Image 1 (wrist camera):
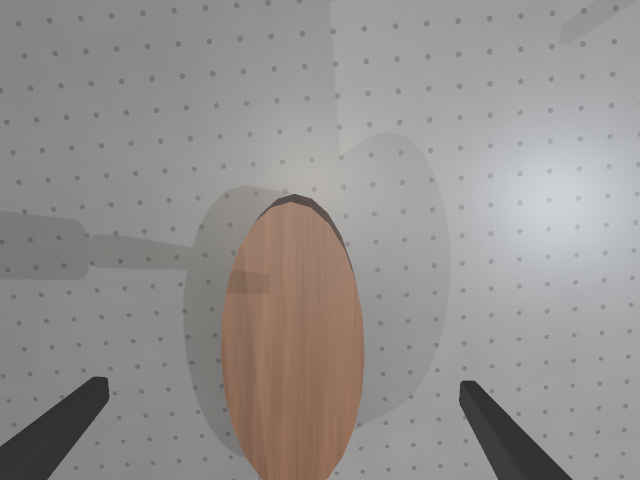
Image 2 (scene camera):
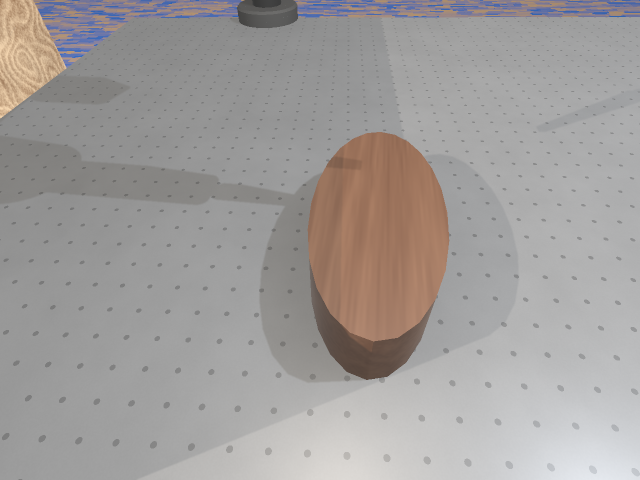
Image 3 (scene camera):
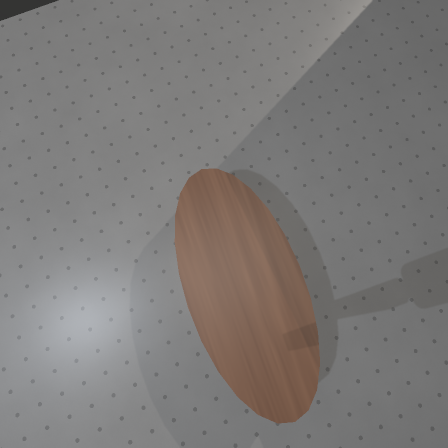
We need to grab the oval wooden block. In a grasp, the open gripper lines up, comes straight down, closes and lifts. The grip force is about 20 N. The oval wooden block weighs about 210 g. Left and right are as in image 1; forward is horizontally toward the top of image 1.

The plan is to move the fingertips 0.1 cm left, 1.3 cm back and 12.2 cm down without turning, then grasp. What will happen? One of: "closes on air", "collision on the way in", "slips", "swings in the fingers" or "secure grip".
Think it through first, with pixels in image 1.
Open fingertips: [200, 301] and [395, 303]
Their height above the table: 1.0 cm
Way in: clear.
The fingers overlap it by 2.7 cm from their tips.
Width at the pads: 7.2 cm
Once gripped, the pads press on it head-on.
Weight: about 210 g
Center of mass: [294, 343], 2.1 cm horizontally from the middle of where it's gripped
The pads can hold that.
Answer: secure grip

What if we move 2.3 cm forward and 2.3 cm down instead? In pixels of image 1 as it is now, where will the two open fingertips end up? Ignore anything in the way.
[131, 295] and [444, 298]

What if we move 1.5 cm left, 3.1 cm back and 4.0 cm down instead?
[121, 408] and [391, 411]

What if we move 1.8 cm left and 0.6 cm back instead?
[52, 404] and [400, 408]

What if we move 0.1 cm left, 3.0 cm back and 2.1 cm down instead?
[136, 434] and [435, 437]

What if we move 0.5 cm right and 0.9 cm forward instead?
[121, 361] and [476, 364]

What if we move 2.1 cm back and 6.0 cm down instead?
[170, 364] and [418, 366]

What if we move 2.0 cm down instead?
[132, 360] and [443, 363]
